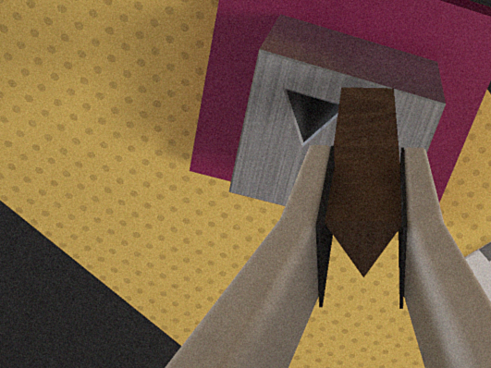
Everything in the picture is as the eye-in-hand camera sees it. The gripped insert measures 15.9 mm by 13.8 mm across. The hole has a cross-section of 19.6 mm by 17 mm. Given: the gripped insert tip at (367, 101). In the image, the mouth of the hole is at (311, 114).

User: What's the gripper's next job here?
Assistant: Twist the gripped insert 16° clockwise, as seen from its back end. Move the gripped insert 16.6 mm left and 12.1 mm farther from the camera. Then guide it straight in.
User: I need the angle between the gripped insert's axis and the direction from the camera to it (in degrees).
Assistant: 22
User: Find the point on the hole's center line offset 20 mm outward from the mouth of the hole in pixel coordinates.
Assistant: (303, 142)
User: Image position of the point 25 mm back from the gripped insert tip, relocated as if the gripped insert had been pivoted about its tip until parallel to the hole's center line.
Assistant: (364, 138)
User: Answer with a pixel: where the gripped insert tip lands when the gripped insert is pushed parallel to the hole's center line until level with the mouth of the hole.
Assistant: (368, 90)
